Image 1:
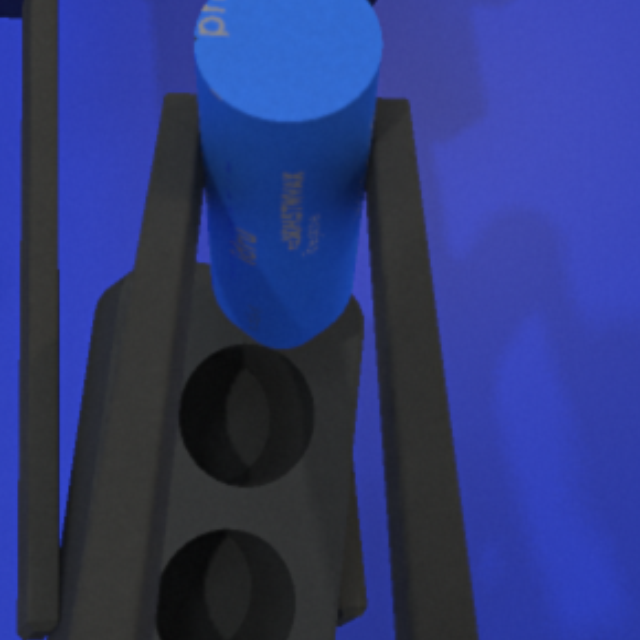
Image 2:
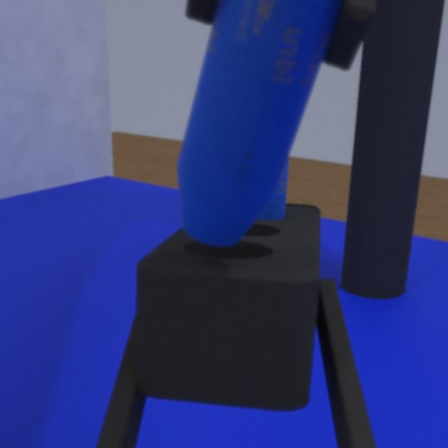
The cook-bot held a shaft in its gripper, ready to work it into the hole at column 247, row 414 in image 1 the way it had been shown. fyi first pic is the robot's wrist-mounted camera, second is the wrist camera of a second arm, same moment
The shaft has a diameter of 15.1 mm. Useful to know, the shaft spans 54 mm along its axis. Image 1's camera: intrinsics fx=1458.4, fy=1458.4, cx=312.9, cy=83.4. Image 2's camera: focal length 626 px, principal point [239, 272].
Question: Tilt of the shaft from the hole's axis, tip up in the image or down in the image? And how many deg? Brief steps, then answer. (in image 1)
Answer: Tip at [282, 308]
50 mm back along its center line: [287, 67]
If it were straight, that would be at [443, 247]
The difference has a component of 180.9 px up in the image
At about 12.13 px/mm, that's 180.9 / 12.13 = 14.9 mm
Its back end leans asin(14.9 / 50) = 17° that way, so its tip points down in the image
=> 17 deg down
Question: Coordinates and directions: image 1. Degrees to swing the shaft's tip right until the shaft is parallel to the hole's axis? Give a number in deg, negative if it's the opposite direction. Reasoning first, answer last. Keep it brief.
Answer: Tip at [282, 308]
50 mm back along its center line: [287, 67]
If it were straight, that would be at [443, 247]
The difference has a component of 140.2 px left
At about 11.79 px/mm, that's 140.2 / 11.79 = 11.9 mm
Its back end leans asin(11.9 / 50) = 14° that way, so its tip points right
=> -14
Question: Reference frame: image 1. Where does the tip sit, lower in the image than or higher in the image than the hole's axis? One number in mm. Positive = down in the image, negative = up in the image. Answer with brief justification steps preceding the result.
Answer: Tip at [282, 308], hole at [247, 414]
Gap along the axis ≈ 5.4 mm
Pushed straight in, it lands at [270, 312]
Its miss has a component of 102.2 px up in the image
Scale that way ≈ 8.95 px/mm
Offset = 102.2 / 8.95 = 11.4 mm
=> -11.4
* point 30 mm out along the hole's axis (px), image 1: [323, 405]
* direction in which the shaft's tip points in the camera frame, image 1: [-0.03, 0.53, 0.85]
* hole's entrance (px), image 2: [228, 248]
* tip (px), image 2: [211, 229]
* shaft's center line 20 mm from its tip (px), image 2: [248, 107]
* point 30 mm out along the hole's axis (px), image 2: [237, 69]
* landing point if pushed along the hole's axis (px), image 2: [210, 263]
